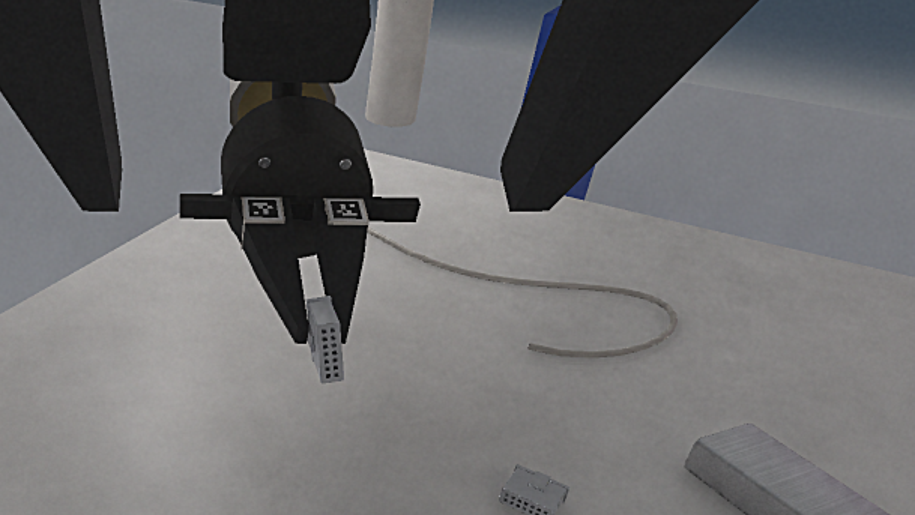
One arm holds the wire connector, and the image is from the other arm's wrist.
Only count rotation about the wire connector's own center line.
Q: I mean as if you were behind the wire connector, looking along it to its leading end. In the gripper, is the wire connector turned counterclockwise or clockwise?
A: clockwise
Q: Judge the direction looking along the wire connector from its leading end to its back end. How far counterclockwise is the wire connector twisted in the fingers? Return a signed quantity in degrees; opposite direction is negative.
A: 10.1
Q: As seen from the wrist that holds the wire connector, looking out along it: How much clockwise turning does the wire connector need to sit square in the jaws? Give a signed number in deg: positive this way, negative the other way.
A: -10.1
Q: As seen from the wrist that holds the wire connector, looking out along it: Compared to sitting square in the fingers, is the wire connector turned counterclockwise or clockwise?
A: clockwise
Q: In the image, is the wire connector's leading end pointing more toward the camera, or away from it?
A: toward
